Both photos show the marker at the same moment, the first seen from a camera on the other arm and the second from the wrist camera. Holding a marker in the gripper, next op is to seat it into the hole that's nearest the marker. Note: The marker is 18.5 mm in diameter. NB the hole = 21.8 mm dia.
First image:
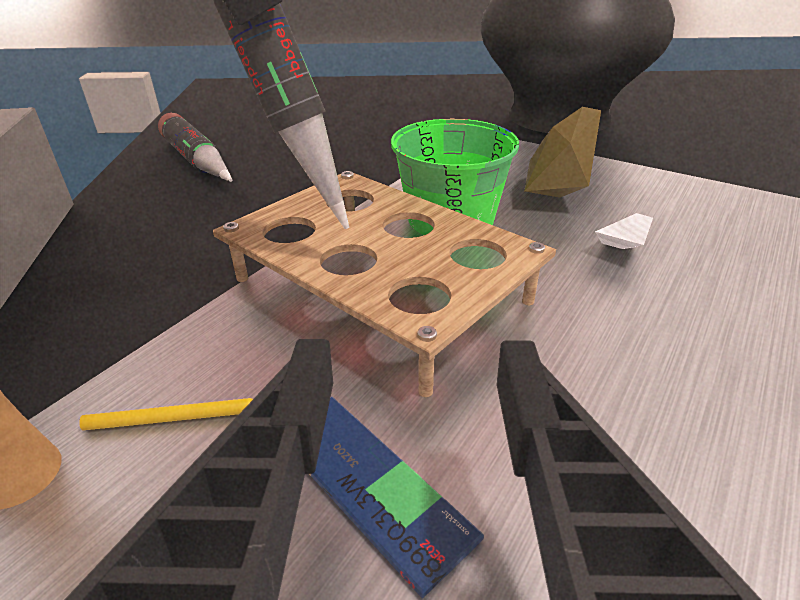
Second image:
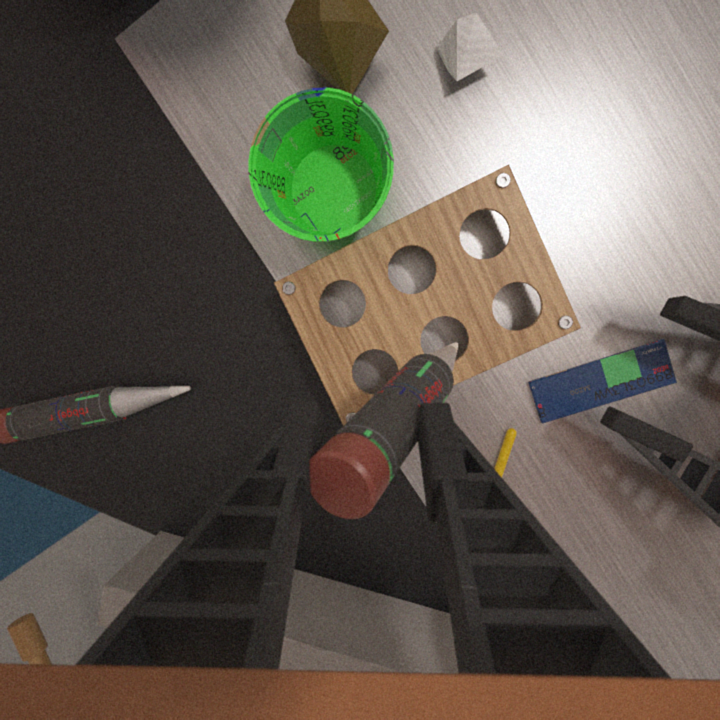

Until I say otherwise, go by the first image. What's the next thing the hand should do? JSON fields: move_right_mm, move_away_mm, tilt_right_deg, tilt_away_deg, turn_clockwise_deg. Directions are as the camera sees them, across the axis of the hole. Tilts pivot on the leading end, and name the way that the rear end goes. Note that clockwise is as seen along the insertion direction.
{"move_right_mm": -0.3, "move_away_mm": 3.4, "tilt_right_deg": 19, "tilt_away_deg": -16, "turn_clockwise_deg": 0}
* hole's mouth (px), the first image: (348, 259)
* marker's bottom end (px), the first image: (346, 228)
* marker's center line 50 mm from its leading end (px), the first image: (284, 88)
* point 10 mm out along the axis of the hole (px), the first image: (346, 236)
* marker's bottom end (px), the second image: (456, 344)
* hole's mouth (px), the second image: (444, 340)
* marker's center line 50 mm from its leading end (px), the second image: (417, 390)
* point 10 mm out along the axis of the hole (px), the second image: (446, 341)
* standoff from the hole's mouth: 15.2 mm
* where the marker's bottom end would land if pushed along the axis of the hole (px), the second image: (452, 341)
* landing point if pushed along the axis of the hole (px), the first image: (349, 263)
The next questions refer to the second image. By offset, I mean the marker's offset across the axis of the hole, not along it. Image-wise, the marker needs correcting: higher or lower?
Higher
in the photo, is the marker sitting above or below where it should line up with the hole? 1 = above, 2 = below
2
